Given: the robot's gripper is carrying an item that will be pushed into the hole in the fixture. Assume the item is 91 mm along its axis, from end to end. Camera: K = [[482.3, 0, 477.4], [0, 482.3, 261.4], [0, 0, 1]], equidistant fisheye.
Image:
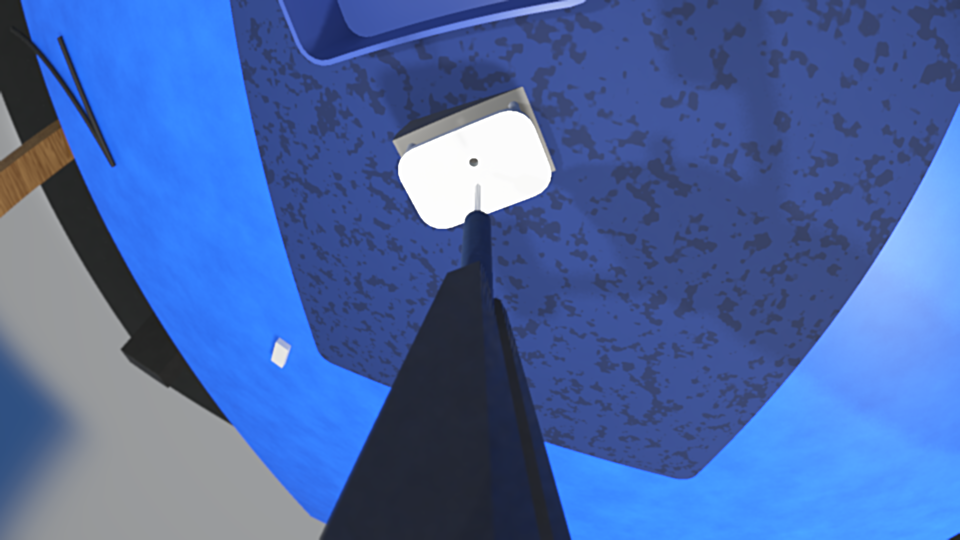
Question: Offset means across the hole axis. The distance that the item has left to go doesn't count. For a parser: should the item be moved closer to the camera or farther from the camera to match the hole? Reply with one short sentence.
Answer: It should be moved closer to the camera.
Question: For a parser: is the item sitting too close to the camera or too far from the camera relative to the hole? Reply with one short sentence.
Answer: It is too far from the camera.
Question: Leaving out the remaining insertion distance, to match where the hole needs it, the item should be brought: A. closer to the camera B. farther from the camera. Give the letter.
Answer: A
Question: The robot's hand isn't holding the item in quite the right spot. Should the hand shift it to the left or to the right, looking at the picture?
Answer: It should shift it to the left.
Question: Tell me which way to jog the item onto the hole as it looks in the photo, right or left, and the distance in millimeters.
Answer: Left, 2 millimeters
